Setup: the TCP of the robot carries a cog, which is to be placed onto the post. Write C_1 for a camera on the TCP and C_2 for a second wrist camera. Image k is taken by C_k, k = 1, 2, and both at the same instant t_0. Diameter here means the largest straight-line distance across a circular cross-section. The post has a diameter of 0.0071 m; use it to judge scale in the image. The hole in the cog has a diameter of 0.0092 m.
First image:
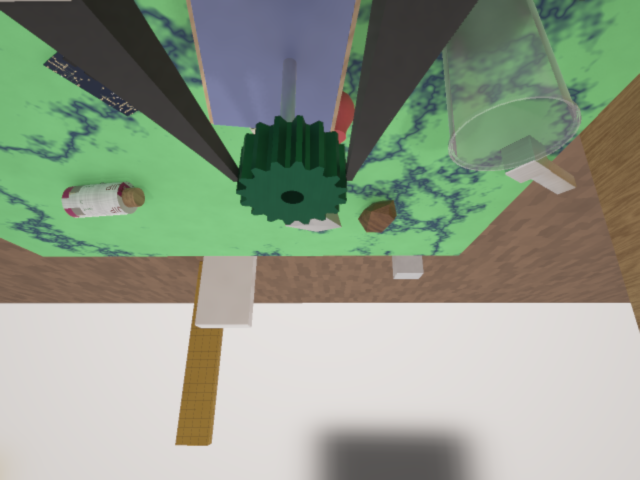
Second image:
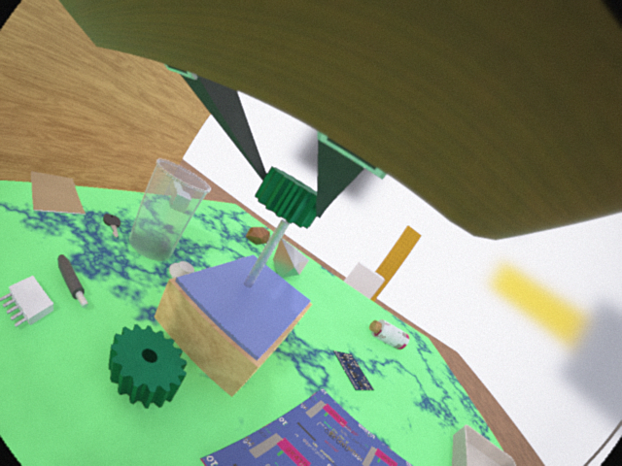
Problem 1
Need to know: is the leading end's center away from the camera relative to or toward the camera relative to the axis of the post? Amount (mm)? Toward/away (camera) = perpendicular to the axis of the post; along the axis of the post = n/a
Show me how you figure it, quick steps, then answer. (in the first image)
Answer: The first image: leading end at (294, 154), post at (285, 152)
The second image: leading end at (282, 210), post at (285, 222)
Let g be the gap along the axis, d the offset away from the first image's camera, and s the offset to the right in the first image
s ≈ 3.6 mm
In the first image it looks 0.4 mm out along the axis: 0.76 g + 0.65 d - 0.01 s = 0.4
In the second image it looks 5.4 mm out along the axis: 0.97 g + 0.23 d + 0.08 s = 5.4
Solving: g = 7.1 mm, d = -7.6 mm
=> toward, 7.6 mm
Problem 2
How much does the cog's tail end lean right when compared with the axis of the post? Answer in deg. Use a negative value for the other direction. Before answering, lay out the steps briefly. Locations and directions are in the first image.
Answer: Leading end at (294, 154)
20 mm back along its center line: (292, 193)
If it were straight, that would be at (292, 193)
The difference has a component of 0.0 px left
At about 2.54 px/mm, that's 0.0 / 2.54 = 0.0 mm
Its tail end leans asin(0.0 / 20) = 0° that way
=> 0
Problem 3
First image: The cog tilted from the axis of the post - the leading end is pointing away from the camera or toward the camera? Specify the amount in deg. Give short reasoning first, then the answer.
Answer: Leading end at (294, 154)
20 mm back along its center line: (292, 193)
If it were straight, that would be at (292, 193)
The difference has a component of 0.2 px toward the camera
At about 1.45 px/mm, that's 0.2 / 1.45 = 0.1 mm
Its tail end leans asin(0.1 / 20) = 0° that way
=> 0 degrees
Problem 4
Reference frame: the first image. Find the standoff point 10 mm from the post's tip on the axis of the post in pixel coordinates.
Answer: (284, 170)
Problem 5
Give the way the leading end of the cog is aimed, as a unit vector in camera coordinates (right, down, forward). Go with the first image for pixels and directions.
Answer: [-0.01, -0.88, 0.48]
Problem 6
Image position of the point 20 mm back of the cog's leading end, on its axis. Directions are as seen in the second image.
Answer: (298, 185)
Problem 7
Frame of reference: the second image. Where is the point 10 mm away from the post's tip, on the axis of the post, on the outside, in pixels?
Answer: (292, 210)
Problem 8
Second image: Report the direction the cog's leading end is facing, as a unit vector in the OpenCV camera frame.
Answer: [-0.54, 0.81, 0.23]
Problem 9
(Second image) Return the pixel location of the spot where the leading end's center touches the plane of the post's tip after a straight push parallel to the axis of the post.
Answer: (276, 219)
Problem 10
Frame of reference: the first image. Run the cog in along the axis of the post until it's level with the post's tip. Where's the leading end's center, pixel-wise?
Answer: (294, 141)
